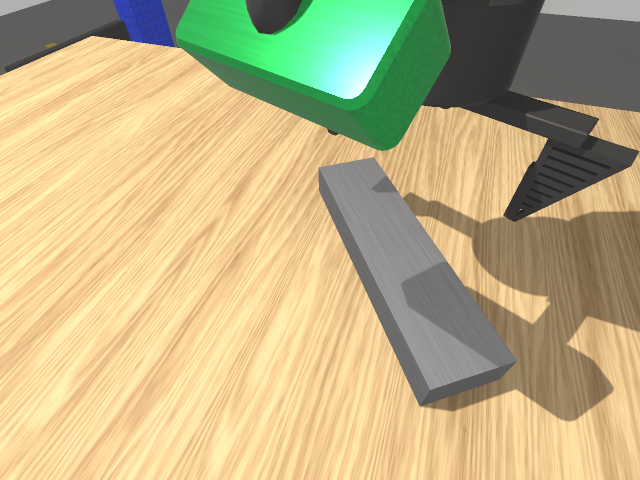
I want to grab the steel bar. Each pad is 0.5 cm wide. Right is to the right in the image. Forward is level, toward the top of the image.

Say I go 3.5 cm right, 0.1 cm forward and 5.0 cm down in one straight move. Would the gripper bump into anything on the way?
Yes
